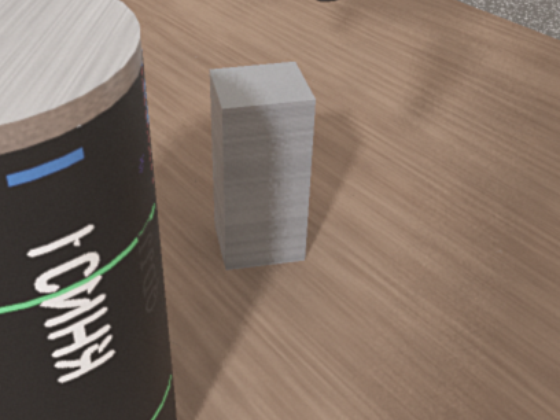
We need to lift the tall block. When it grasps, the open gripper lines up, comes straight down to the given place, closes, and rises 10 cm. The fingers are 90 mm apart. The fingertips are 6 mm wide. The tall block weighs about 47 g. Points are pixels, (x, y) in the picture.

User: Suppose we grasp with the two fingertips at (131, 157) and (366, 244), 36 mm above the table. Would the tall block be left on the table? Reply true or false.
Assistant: true
